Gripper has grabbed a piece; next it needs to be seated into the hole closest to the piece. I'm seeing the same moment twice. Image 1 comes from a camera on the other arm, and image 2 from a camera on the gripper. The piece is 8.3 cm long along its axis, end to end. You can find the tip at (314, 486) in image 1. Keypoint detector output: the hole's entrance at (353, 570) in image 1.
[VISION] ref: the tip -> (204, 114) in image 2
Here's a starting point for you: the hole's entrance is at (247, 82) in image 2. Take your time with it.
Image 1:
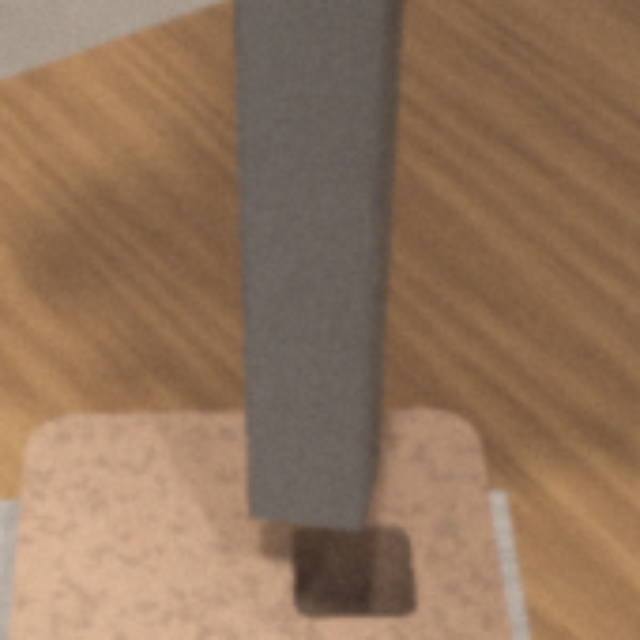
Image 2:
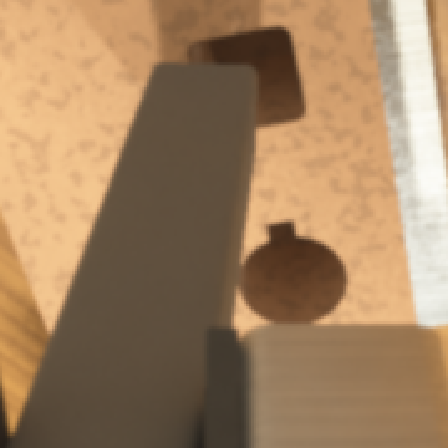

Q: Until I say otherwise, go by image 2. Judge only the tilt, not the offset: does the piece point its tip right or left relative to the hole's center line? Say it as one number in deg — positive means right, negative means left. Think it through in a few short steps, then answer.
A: Tip at (204, 114)
50 mm back along its center line: (150, 336)
If it were straight, that would be at (174, 385)
The difference has a component of 27.3 px left
At about 11.86 px/mm, that's 27.3 / 11.86 = 2.3 mm
Its tail end leans asin(2.3 / 50) = 3° that way, so its tip points right
=> 3
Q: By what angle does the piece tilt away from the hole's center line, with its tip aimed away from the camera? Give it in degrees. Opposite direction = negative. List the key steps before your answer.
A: Tip at (204, 114)
50 mm back along its center line: (150, 336)
If it were straight, that would be at (174, 385)
The difference has a component of 44.5 px toward the camera
At about 9.14 px/mm, that's 44.5 / 9.14 = 4.9 mm
Its tail end leans asin(4.9 / 50) = 6° that way, so its tip points away from the camera
=> 6
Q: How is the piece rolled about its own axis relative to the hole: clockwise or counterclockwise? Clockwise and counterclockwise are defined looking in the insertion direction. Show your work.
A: Across its tip, its midline runs from (152, 112) to (256, 116)
Matched to the hole, that would run from (153, 123) to (255, 105)
So it's rolled about 13° clockwise
=> clockwise
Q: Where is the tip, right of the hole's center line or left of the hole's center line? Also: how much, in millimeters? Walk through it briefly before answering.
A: Tip at (204, 114), hole at (247, 82)
Gap along the axis ≈ 11.4 mm
Pushed straight in, it lands at (208, 73)
Its miss has a component of 39.1 px left
Scale that way ≈ 7.81 px/mm
Offset = 39.1 / 7.81 = 5.0 mm
=> left, 5.0 mm
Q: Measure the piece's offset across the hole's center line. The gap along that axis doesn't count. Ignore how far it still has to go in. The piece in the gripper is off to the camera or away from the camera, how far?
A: To the camera, 0.8 mm.
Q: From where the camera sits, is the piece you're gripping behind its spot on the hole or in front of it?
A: In front
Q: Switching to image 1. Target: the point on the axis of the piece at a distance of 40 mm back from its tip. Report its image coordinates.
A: (319, 133)
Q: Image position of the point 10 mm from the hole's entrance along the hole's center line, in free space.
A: (358, 509)
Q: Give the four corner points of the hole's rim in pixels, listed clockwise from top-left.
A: (290, 526), (408, 524), (418, 616), (295, 619)
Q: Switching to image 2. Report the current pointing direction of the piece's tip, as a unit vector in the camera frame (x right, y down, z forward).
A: [0.08, -0.52, 0.85]
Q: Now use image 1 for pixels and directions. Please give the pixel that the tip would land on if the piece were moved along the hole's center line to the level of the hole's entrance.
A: (311, 556)
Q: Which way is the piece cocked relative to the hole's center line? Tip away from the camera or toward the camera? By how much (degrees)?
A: toward, 6°
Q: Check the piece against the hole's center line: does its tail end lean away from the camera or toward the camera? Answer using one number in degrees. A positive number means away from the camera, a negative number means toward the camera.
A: 6
